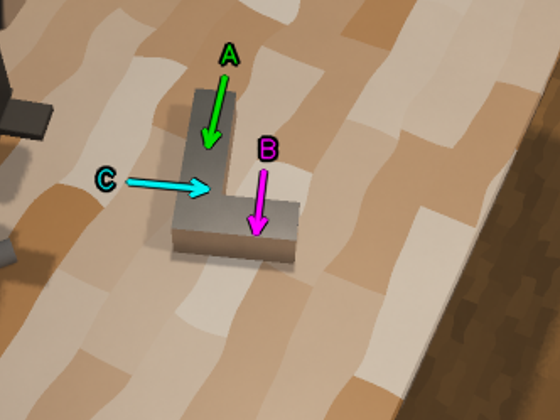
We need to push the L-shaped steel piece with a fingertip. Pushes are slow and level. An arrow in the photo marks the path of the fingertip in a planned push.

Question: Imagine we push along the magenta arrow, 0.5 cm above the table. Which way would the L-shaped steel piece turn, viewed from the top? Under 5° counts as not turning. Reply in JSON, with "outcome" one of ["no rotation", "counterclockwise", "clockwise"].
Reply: {"outcome": "clockwise"}
